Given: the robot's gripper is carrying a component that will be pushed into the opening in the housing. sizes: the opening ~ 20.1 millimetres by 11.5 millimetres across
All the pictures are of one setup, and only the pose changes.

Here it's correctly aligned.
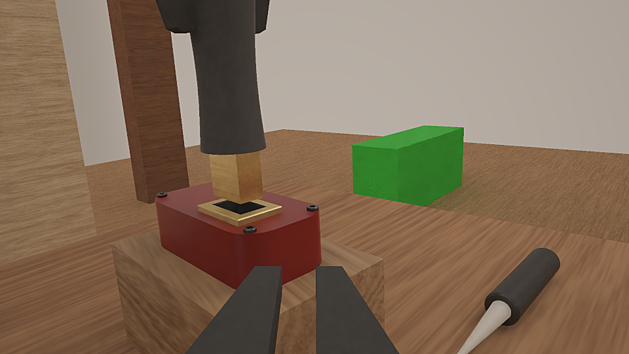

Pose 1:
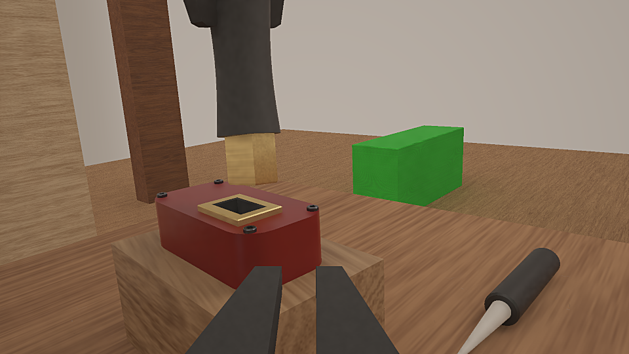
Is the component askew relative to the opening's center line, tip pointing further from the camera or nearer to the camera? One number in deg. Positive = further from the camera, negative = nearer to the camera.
-10

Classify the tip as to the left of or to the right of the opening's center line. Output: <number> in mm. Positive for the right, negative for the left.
+6.4

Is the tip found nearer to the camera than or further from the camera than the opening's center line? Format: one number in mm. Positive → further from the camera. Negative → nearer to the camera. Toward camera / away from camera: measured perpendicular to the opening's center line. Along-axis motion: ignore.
+1.6

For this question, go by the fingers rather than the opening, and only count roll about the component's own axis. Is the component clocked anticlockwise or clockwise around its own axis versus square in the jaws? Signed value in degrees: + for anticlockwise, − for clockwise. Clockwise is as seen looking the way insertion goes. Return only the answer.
0

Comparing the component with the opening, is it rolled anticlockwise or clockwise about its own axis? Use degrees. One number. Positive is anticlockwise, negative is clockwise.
0

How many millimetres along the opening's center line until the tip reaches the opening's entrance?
8.2 mm

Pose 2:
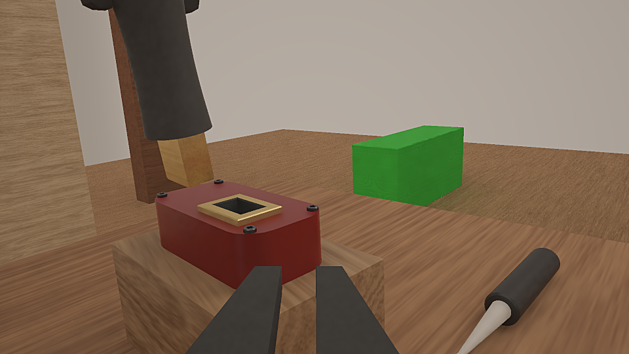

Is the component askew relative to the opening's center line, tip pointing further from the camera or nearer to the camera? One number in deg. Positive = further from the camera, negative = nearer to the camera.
+5

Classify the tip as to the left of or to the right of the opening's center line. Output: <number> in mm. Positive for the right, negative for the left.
-17.9

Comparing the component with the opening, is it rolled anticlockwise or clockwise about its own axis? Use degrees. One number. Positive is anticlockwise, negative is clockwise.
-2

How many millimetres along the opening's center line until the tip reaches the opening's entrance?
12.1 mm

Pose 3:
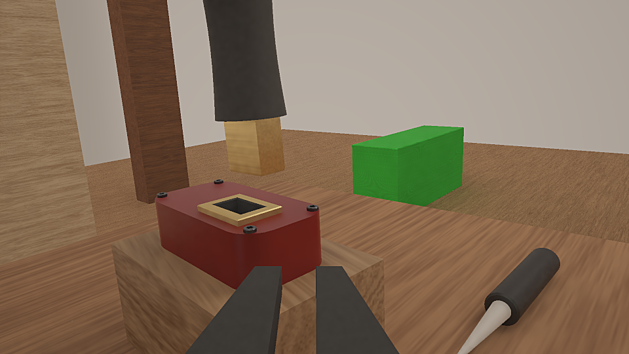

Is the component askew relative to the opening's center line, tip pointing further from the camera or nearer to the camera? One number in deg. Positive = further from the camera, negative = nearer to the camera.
-1

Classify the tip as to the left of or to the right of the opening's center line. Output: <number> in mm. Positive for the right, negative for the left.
+8.2

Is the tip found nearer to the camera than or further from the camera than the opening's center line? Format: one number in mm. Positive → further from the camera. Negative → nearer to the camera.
-13.4

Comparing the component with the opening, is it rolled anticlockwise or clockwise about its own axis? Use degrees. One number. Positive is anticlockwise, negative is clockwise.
+1

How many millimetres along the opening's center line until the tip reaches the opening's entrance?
16.8 mm

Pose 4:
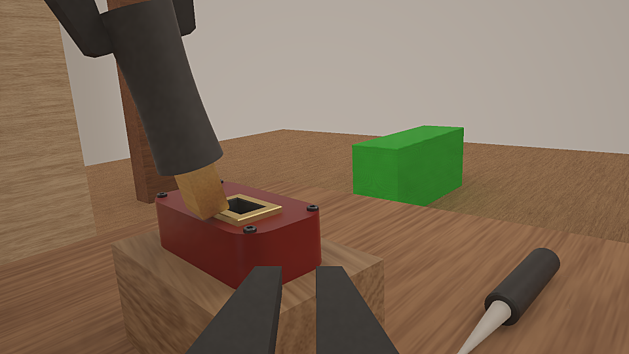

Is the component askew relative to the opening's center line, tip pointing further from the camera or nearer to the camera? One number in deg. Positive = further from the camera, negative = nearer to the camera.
+4

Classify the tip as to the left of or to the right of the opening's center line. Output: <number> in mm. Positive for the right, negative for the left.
-12.2

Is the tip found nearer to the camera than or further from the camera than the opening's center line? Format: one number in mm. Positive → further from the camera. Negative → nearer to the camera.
-4.7

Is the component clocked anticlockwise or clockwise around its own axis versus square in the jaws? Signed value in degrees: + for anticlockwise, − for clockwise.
-10

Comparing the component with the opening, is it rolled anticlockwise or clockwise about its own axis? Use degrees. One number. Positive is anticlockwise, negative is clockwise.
-10

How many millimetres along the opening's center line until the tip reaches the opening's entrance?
1.4 mm

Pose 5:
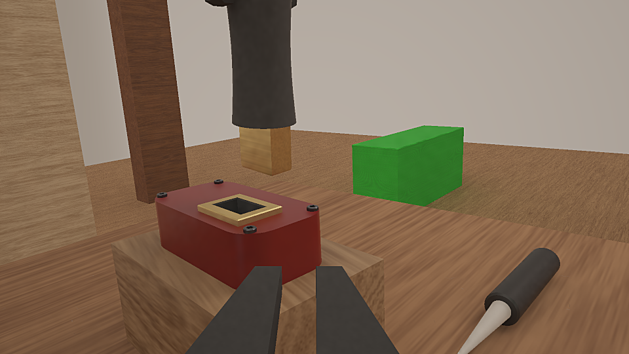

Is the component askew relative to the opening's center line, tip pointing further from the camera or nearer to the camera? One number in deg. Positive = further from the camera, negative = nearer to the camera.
+5

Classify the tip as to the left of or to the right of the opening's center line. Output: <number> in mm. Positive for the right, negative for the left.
+12.5

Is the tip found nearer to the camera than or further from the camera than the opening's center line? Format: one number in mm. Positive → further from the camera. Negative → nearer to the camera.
+8.0

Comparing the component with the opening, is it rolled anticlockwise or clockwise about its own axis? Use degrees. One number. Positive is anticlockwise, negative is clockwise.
+3

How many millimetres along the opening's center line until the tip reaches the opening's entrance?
12.7 mm

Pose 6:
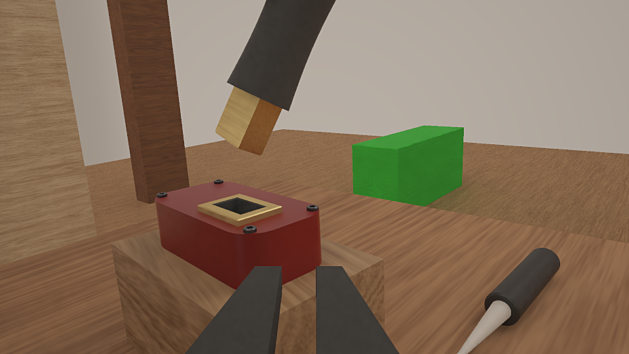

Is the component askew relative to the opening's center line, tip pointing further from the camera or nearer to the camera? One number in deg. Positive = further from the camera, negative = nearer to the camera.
0

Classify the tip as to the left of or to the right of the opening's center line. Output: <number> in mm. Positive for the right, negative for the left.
+1.6

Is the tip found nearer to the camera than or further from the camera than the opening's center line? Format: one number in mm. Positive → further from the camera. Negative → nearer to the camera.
-2.5

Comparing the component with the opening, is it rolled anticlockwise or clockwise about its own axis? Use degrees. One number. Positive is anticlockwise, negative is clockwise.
-3

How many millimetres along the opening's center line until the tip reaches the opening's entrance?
25.7 mm

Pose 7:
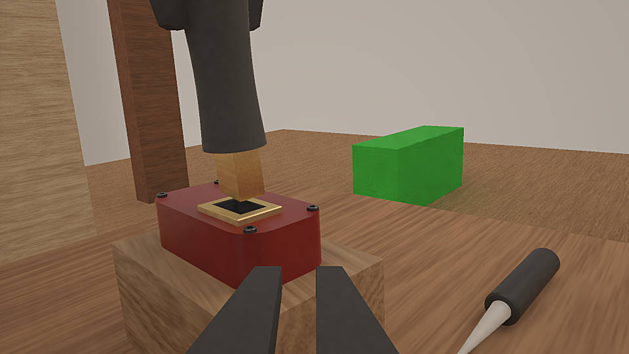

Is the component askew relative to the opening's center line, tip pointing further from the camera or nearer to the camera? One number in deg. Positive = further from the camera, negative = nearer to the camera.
+2

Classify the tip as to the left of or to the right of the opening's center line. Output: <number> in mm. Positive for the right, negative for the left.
+1.7

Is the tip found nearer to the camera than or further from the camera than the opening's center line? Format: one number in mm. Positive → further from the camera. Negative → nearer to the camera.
+0.6

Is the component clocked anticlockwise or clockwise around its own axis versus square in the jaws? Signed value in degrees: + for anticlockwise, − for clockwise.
-9

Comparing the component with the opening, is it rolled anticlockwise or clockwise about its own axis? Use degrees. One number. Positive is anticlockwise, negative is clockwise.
-9

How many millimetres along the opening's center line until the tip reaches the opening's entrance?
4.7 mm
